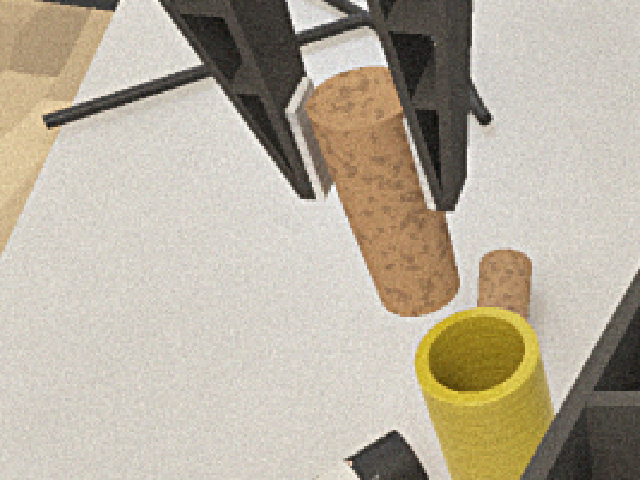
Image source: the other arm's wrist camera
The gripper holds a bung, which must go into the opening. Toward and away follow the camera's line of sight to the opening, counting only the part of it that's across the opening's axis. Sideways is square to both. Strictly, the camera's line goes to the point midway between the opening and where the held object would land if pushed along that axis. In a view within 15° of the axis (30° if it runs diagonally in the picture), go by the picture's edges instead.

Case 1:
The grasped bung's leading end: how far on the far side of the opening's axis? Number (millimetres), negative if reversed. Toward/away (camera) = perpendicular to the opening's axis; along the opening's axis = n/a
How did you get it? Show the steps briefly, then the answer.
Tip at [420, 289], opening at [476, 353]
Gap along the axis ≈ 2.0 mm
Pushed straight in, it lands at [422, 295]
Its miss has a component of 70.5 px farther from the camera
Scale that way ≈ 4.1 px/mm
Offset = 70.5 / 4.1 = 17.2 mm
=> 17.2

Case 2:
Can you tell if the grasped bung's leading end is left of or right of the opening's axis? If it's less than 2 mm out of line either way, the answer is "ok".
Left

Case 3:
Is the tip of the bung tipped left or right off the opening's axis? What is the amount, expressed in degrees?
0°

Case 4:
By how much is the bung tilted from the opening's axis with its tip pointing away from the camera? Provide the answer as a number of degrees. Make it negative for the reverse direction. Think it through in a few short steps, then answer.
Tip at [420, 289]
30 mm back along its center line: [382, 166]
If it were straight, that would be at [386, 180]
The difference has a component of 15.5 px farther from the camera
At about 4.01 px/mm, that's 15.5 / 4.01 = 3.9 mm
Its upper end leans asin(3.9 / 30) = 7° that way, so its tip points closer to the camera
=> -7

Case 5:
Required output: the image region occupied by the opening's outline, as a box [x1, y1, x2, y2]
[427, 316, 524, 392]

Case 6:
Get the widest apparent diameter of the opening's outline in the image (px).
99

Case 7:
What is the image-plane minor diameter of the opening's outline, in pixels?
74

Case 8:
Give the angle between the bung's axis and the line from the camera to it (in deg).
49
